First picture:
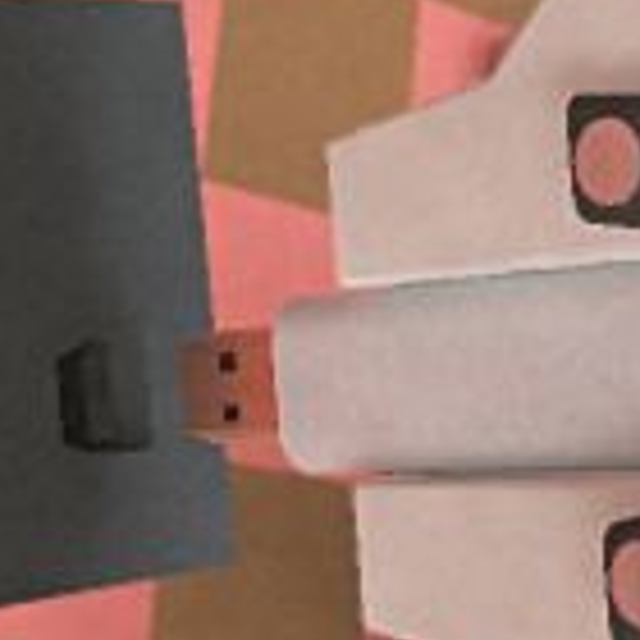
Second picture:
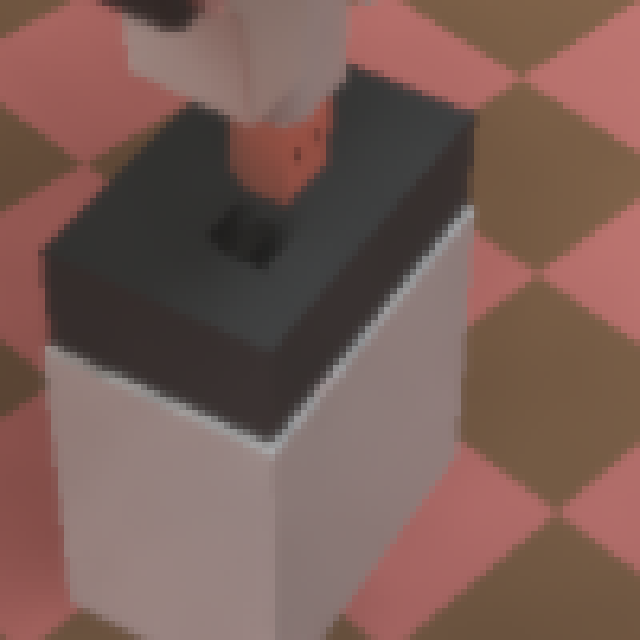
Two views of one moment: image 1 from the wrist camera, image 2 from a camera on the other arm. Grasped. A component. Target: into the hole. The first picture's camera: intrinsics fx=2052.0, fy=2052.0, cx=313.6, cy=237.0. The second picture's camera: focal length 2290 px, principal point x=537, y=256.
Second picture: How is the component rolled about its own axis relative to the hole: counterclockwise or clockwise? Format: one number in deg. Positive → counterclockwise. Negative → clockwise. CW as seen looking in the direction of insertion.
-1
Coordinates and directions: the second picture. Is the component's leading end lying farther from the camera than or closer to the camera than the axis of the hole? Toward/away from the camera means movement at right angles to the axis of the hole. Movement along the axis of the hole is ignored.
closer
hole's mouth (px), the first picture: x=104, y=396
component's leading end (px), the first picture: x=218, y=386
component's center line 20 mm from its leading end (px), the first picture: x=415, y=376
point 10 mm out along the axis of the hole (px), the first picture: x=184, y=391
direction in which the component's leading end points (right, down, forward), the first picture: [-0.67, 0.09, 0.74]
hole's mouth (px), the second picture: x=253, y=232
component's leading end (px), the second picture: x=275, y=170
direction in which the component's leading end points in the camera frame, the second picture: [-0.10, 0.70, 0.71]
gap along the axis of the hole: 10 mm
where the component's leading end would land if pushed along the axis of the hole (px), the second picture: x=276, y=241
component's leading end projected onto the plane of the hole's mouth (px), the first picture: x=135, y=392
